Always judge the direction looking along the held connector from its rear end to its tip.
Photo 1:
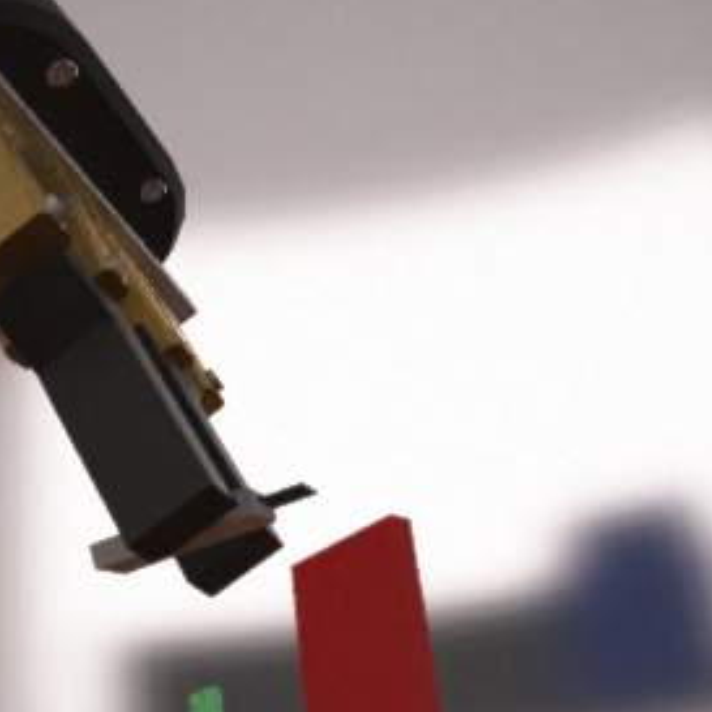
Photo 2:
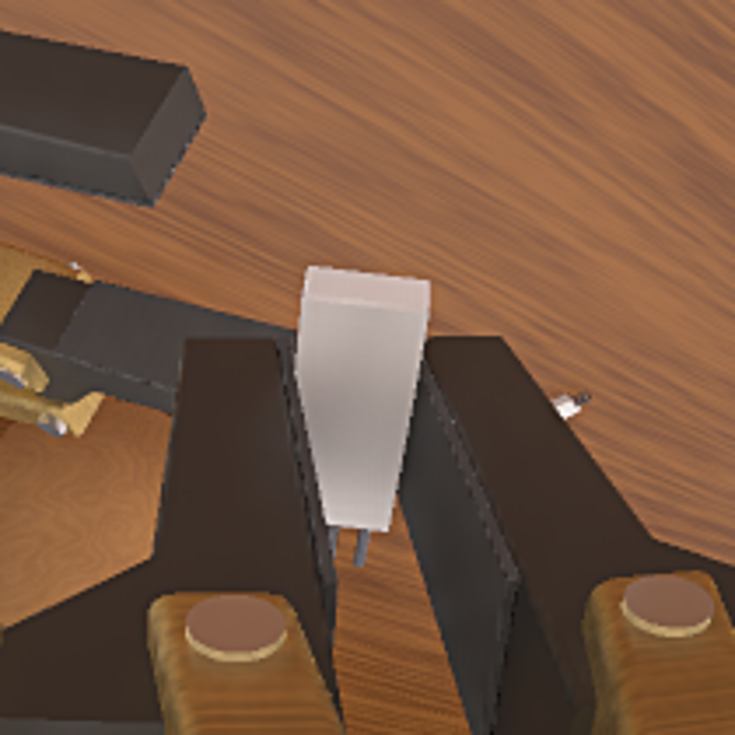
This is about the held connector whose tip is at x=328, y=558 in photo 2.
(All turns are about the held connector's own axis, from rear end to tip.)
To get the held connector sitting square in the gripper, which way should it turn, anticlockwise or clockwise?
anticlockwise
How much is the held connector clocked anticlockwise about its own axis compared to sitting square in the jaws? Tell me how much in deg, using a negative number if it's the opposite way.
-11
